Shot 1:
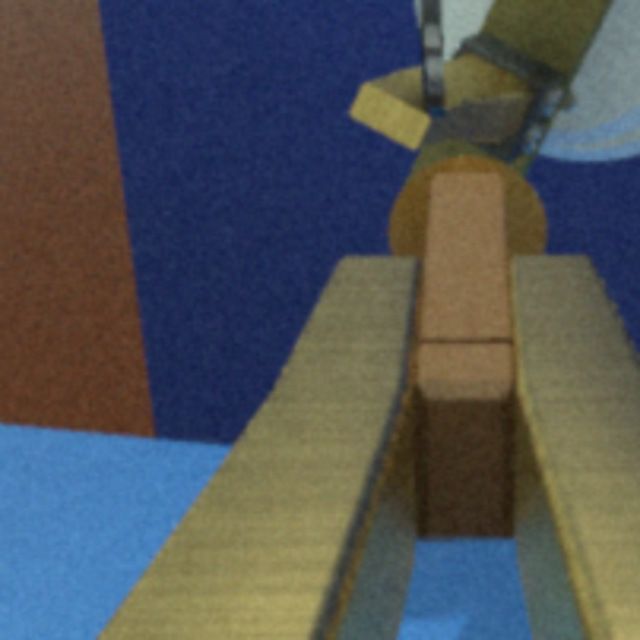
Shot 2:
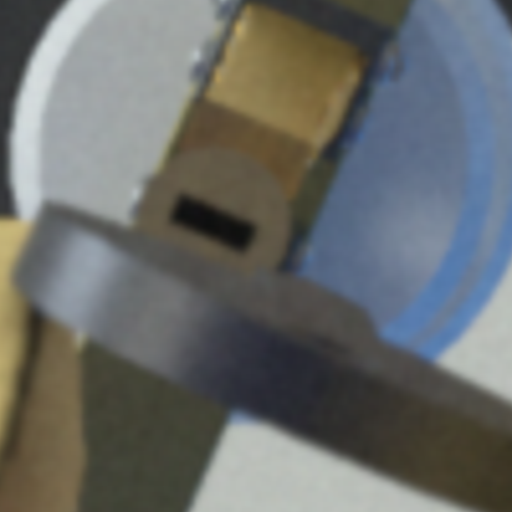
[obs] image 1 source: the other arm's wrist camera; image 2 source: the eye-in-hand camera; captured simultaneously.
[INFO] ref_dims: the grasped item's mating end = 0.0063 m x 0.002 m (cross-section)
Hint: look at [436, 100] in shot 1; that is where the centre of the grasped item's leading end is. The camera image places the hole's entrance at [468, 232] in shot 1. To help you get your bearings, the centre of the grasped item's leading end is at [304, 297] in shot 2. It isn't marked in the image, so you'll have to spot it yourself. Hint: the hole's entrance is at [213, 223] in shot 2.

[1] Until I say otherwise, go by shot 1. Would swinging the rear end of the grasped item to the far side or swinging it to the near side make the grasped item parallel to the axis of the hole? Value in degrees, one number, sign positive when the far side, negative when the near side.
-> -0.2

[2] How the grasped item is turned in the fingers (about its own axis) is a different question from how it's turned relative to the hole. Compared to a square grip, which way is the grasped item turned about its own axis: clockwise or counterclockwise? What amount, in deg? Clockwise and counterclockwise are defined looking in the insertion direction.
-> Clockwise, 26.5 deg

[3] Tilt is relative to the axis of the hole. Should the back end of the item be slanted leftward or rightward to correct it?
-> It should be slanted rightward.

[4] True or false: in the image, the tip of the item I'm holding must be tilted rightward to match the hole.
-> False

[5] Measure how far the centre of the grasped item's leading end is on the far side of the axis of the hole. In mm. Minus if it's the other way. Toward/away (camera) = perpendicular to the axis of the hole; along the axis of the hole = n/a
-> 7.2

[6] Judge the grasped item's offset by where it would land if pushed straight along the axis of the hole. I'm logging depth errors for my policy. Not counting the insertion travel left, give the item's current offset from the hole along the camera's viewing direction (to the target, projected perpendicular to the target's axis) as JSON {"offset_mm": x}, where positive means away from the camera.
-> {"offset_mm": 7.2}

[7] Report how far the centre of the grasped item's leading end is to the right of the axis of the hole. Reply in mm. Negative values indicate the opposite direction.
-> -3.6

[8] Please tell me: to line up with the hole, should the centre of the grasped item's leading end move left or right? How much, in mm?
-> Right, 3.6 mm
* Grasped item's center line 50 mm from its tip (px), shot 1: [430, 18]
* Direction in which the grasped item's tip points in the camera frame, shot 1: [0.08, 0.26, -0.96]
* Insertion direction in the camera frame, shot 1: [0.04, 0.26, -0.97]
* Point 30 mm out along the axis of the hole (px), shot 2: [193, 254]
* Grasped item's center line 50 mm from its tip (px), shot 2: [314, 383]
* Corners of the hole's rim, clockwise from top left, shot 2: [180, 190], [259, 225], [246, 256], [166, 221]
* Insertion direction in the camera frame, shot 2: [-0.03, 0.01, 1.00]
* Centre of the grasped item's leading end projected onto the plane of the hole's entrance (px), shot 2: [313, 212]
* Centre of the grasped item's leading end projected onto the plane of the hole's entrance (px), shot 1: [417, 316]

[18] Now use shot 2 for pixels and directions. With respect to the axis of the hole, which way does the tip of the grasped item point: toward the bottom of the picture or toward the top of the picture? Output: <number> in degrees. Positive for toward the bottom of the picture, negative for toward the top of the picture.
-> 2.2

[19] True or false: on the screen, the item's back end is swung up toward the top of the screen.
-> True

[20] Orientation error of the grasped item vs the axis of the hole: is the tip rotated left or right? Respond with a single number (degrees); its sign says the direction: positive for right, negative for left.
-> -1.0

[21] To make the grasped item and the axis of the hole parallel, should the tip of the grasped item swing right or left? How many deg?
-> Right, 1.0 deg
